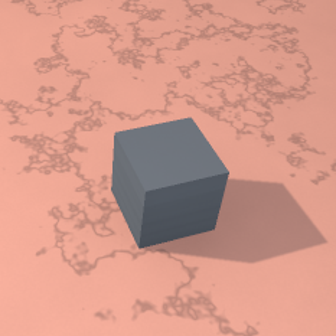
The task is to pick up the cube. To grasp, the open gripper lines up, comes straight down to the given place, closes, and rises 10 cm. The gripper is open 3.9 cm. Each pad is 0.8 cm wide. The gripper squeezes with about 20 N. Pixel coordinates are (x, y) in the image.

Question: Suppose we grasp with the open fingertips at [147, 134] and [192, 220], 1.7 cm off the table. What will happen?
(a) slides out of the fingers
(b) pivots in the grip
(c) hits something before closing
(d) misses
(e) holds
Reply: e
